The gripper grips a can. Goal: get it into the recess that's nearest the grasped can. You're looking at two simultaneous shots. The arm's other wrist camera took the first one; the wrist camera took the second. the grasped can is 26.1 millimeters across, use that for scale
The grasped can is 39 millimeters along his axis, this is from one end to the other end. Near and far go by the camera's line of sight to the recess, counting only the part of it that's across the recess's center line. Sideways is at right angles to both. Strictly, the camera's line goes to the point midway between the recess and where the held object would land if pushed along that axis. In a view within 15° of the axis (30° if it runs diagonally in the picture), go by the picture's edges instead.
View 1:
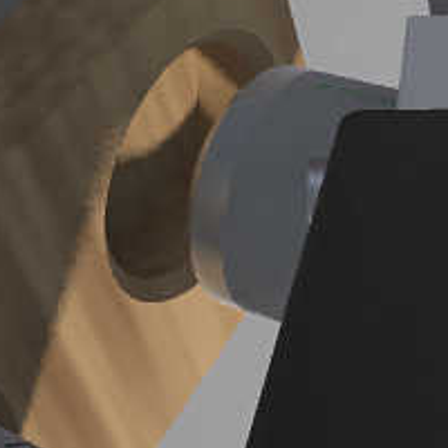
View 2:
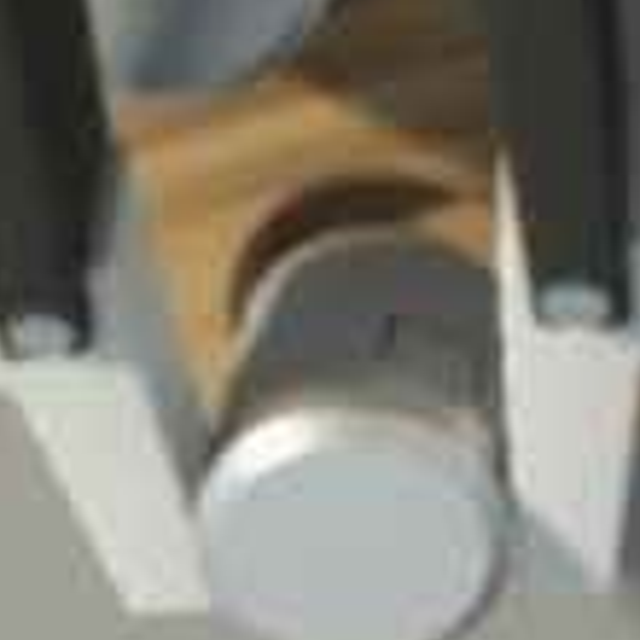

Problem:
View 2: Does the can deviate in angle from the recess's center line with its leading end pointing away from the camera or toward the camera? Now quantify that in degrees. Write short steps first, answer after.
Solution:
Leading end at x=383, y=336
30 mm back along its center line: x=358, y=498
If it were straight, that would be at x=347, y=481
The difference has a component of 14.9 px away from the camera
At about 10.01 px/mm, that's 14.9 / 10.01 = 1.5 mm
Its back end leans asin(1.5 / 30) = 3° that way, so its leading end points toward the camera
So: toward, 3 degrees

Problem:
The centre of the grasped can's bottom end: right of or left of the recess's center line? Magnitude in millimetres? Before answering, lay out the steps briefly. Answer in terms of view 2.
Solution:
Leading end at x=383, y=336, recess at x=389, y=309
Gap along the axis ≈ 6.0 mm
Pushed straight in, it lands at x=390, y=311
Its miss has a component of 0.8 px right
Scale that way ≈ 10.45 px/mm
Offset = 0.8 / 10.45 = 0.1 mm
So: right, 0.1 mm

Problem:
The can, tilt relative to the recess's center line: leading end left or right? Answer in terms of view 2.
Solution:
left
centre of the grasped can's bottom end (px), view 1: x=245, y=176
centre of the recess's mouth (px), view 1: x=201, y=163
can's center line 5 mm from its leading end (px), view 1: x=284, y=187
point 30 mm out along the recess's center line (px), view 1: x=432, y=245
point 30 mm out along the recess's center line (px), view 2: x=355, y=446
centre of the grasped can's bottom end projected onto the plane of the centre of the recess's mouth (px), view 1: x=203, y=161
